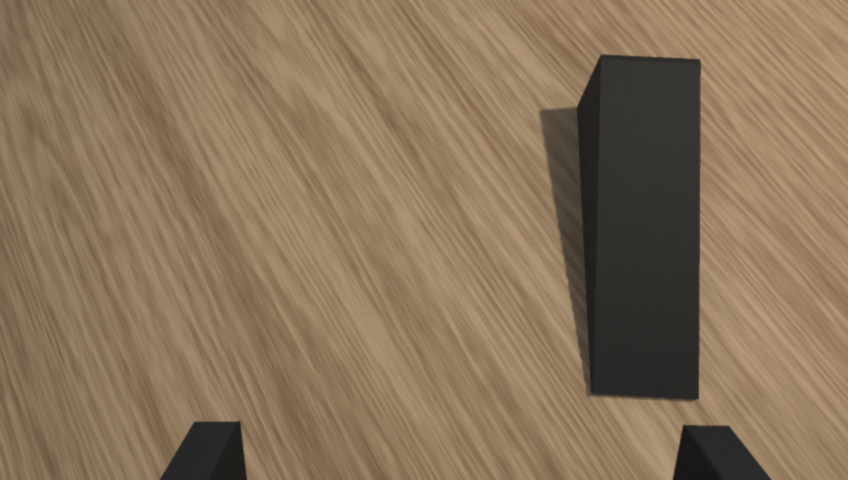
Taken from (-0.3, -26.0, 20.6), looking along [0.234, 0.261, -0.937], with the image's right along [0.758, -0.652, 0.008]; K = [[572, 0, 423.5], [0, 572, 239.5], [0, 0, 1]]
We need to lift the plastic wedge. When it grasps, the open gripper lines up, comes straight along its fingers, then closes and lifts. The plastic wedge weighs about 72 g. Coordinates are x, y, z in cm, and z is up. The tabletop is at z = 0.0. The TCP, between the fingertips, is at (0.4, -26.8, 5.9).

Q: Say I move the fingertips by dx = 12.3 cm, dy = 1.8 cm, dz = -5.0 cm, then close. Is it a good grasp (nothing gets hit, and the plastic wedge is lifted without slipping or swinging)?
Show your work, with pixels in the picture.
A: Open fingertips: (524, 196) and (795, 198)
Their height above the table: 0.9 cm
Way in: clear.
The fingers overlap it by 2.0 cm from their tips.
Width at the pads: 3.7 cm
Once gripped, the pads press on it head-on.
Weight: about 72 g
Center of mass: (637, 187)
The pads can hold that.
Answer: Yes

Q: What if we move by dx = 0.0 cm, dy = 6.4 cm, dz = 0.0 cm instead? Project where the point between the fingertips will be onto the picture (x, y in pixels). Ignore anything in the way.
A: (302, 269)
